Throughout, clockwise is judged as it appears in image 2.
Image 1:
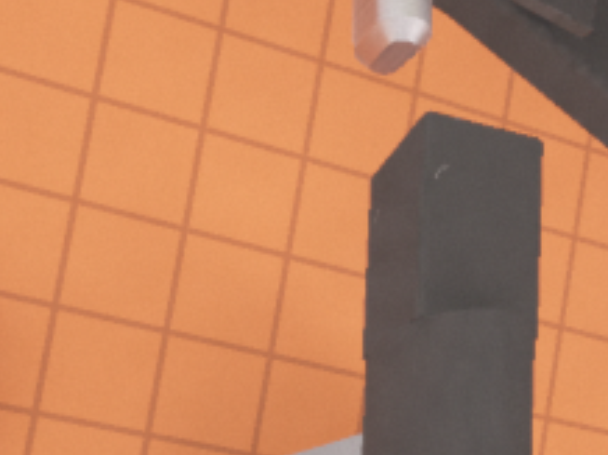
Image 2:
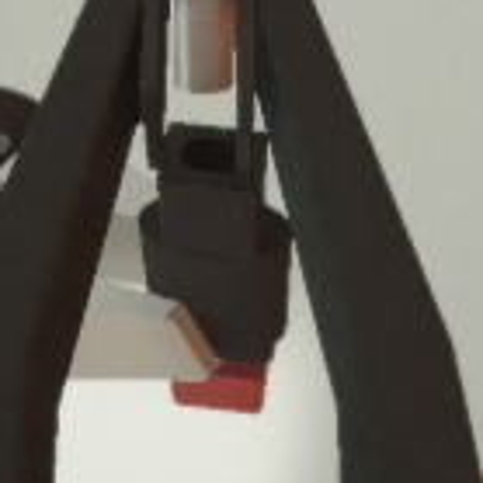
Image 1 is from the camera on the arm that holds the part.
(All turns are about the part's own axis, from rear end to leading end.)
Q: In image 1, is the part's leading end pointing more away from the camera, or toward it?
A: Away
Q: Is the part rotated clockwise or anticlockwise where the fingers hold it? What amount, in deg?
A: Anticlockwise, 26 degrees
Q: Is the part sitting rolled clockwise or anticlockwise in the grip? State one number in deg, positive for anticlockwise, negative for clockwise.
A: 26
